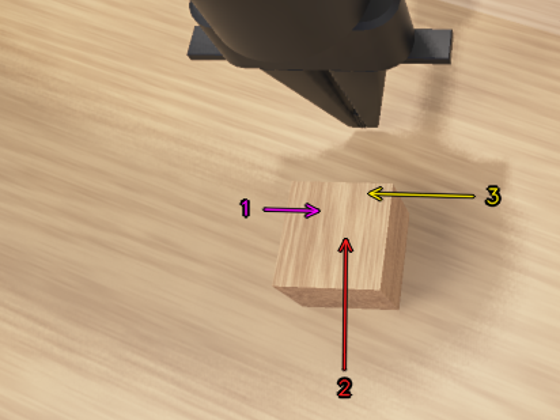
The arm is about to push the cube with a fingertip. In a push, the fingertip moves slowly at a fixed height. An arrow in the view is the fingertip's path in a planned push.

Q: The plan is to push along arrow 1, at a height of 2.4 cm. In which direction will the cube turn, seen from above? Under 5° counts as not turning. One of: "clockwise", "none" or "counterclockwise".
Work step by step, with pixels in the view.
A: The push goes from [264, 209] to [317, 211].
In the view, it goes mostly right.
The center of mass is at [346, 247].
The push's line passes above the center of mass.
Pushing right, above the center of mass, turns it clockwise.
Answer: clockwise
